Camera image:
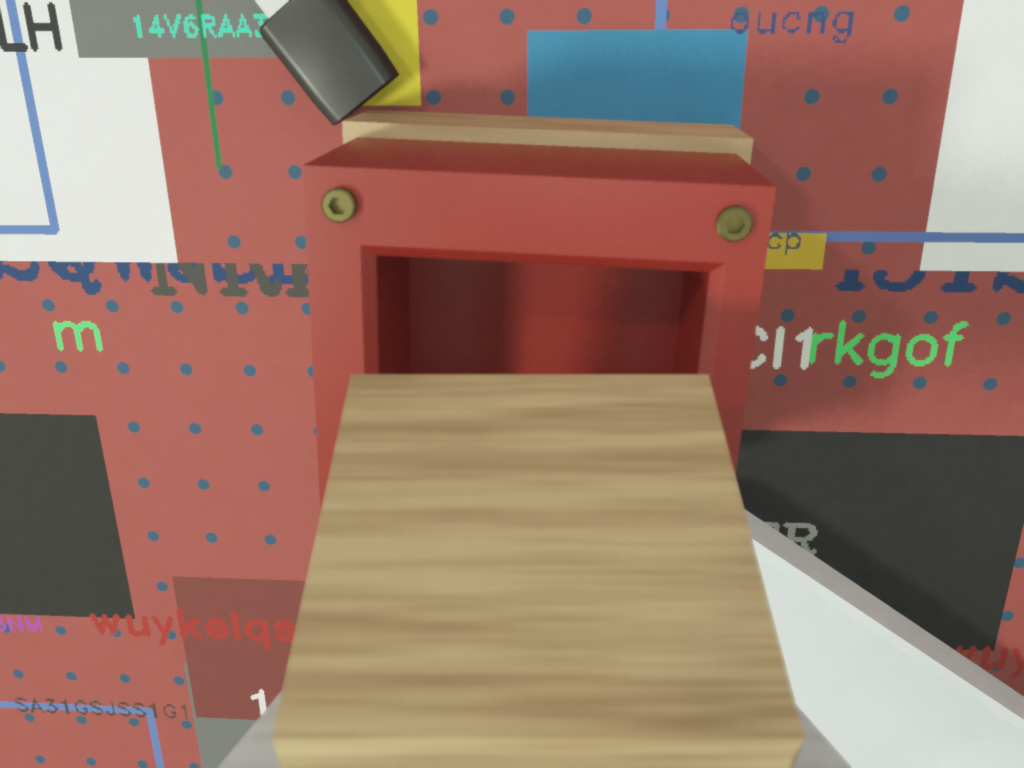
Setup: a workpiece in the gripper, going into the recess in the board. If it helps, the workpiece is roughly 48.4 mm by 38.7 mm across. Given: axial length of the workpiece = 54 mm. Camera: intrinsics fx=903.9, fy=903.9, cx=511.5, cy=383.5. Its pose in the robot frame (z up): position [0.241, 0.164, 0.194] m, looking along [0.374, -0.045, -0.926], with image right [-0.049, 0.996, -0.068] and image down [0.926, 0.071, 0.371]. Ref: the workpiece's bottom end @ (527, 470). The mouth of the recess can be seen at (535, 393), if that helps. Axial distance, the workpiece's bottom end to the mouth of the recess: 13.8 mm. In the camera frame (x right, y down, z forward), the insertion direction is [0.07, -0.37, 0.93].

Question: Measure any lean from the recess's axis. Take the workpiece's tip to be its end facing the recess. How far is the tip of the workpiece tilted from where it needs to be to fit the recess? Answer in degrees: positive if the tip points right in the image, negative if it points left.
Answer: -5°

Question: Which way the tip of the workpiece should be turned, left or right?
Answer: It should be turned to the right.

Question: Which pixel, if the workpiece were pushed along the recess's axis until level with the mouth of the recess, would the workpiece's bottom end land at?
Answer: (532, 431)

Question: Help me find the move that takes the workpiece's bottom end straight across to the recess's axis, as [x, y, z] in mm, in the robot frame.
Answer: [-6.8, 0.0, 0.0]

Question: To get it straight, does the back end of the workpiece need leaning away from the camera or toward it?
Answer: Toward the camera

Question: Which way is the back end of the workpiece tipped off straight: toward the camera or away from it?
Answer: The back end is tipped away from the camera.

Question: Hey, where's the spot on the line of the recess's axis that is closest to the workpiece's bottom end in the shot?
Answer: (530, 429)

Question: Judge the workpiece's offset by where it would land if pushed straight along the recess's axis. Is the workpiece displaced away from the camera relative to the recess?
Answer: Yes

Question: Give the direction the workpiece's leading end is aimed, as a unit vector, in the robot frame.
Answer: [-0.30, -0.08, -0.95]

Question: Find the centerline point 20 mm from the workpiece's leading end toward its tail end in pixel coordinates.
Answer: (529, 577)

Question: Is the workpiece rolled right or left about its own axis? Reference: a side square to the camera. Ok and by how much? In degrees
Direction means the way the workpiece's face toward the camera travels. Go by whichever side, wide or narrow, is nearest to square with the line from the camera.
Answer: Right, 1°

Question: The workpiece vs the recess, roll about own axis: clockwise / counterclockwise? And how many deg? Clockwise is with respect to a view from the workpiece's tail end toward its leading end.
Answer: Counterclockwise, 1°

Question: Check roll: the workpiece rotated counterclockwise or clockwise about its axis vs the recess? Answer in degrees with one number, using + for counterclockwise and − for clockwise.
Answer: 1
